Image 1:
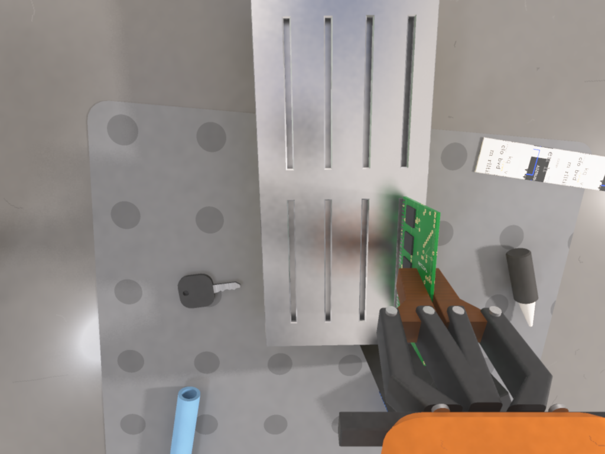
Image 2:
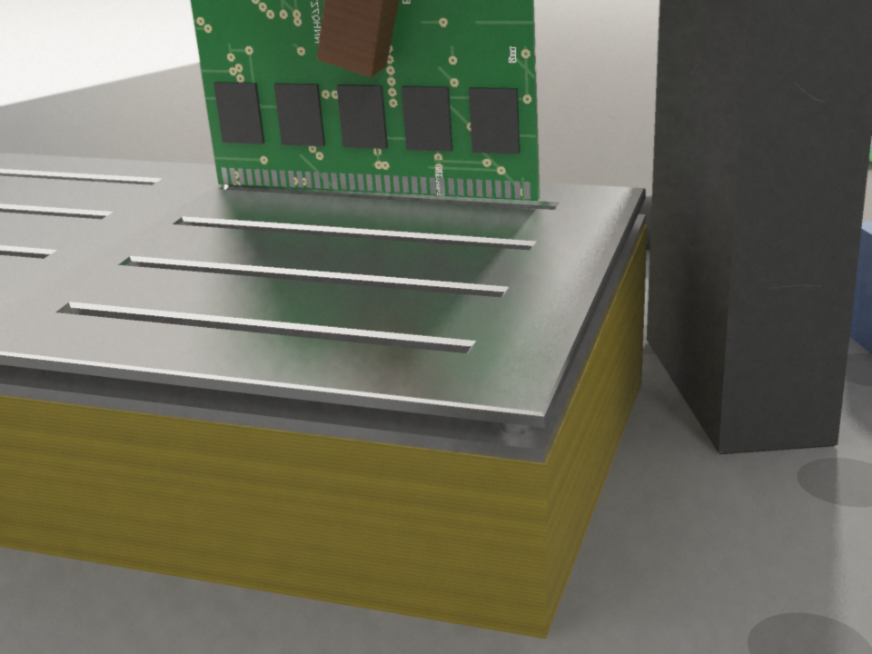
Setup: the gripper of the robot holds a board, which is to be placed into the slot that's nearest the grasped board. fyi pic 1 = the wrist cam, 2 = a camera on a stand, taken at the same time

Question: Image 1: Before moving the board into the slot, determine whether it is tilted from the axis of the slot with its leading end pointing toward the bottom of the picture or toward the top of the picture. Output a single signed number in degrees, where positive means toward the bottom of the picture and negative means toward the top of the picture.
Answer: 1
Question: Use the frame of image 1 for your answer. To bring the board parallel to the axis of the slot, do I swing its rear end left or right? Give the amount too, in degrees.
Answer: 1° left
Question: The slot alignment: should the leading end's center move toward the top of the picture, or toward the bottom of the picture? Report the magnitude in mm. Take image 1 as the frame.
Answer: 2.4 mm down
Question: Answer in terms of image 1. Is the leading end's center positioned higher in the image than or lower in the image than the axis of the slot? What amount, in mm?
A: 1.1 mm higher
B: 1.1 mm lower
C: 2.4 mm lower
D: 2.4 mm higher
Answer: D
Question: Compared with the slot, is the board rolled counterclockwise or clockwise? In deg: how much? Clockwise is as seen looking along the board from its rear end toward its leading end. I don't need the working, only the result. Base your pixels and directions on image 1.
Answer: 1° clockwise
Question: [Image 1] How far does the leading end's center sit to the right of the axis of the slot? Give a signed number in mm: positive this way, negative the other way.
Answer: 0.2
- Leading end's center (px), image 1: (400, 258)
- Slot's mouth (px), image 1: (399, 262)
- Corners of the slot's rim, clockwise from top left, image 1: (400, 199), (405, 199), (399, 320), (394, 320)
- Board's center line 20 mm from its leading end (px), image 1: (411, 270)
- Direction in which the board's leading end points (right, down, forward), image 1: [-0.02, -0.22, 0.97]
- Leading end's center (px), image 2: (372, 191)
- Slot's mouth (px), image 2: (383, 195)
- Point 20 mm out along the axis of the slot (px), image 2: (375, 102)
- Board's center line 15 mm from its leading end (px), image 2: (365, 121)
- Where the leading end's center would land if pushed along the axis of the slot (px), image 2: (372, 194)
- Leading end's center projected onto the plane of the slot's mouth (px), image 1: (400, 258)
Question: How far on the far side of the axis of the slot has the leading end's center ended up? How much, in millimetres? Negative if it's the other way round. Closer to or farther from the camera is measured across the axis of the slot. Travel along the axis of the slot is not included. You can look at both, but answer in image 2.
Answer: 1.1
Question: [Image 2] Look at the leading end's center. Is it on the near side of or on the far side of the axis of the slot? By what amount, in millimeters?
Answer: 1.1 mm to the far side
